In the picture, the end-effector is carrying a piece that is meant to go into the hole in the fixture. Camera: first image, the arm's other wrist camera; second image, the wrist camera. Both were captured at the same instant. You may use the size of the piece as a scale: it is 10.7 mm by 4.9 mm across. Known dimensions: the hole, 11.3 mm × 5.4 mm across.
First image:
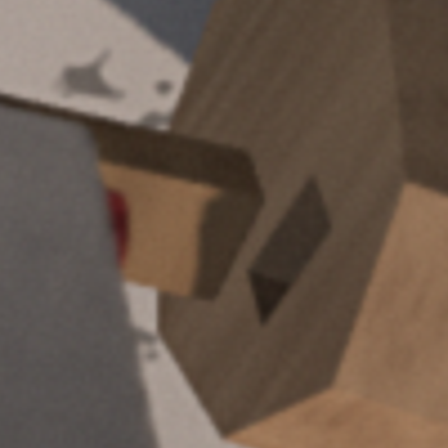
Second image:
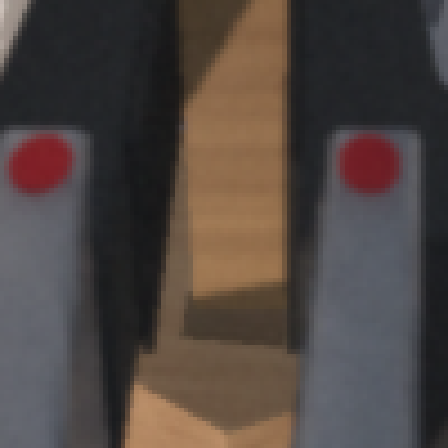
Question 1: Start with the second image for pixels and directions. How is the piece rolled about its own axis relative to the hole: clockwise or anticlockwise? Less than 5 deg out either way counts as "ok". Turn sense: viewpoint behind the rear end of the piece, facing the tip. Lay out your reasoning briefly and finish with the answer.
Across its tip, its midline runs from (200,289) to (289,289)
Matched to the hole, that would run from (200,289) to (289,290)
So it's rolled about 1° anticlockwise
=> ok
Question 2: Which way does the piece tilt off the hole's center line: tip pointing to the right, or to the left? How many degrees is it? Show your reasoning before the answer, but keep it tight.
Tip at (244,289)
30 mm back along its center line: (238,81)
If it were straight, that would be at (270,82)
The difference has a component of 31.3 px to the left
At about 9.8 px/mm, that's 31.3 / 9.8 = 3.2 mm
Its rear end leans asin(3.2 / 30) = 6° that way, so its tip points to the right
=> Right, 6 deg
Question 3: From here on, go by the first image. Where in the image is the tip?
(235,226)
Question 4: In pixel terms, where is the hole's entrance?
(288,249)
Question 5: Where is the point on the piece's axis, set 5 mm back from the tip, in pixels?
(174,213)
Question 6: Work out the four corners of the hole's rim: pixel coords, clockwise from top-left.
(313,172), (332,227), (262,328), (246,270)
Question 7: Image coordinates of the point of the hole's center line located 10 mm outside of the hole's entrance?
(174,212)
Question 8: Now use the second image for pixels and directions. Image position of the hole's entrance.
(234,319)
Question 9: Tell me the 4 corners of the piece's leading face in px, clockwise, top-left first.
(201,272), (289,272), (289,307), (198,307)
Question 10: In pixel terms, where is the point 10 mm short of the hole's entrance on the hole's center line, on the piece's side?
(242,255)
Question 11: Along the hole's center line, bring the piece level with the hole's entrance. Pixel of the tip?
(240,322)
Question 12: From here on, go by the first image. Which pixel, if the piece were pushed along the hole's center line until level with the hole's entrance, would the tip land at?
(293,246)
